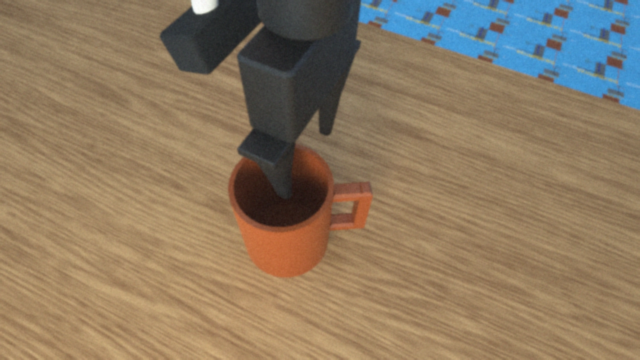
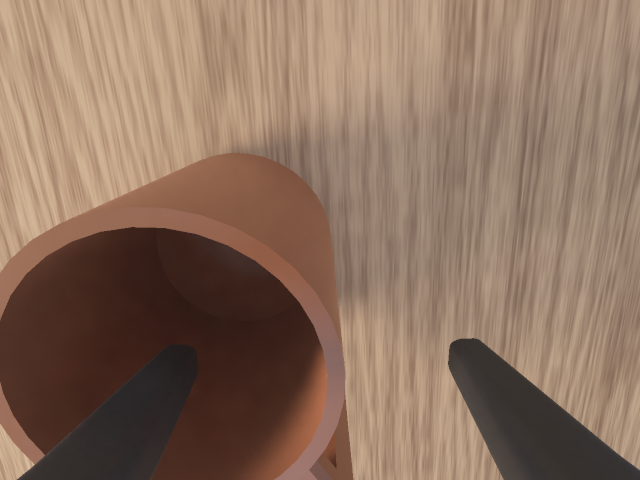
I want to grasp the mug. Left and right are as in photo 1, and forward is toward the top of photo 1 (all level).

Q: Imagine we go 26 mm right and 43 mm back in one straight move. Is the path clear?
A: No
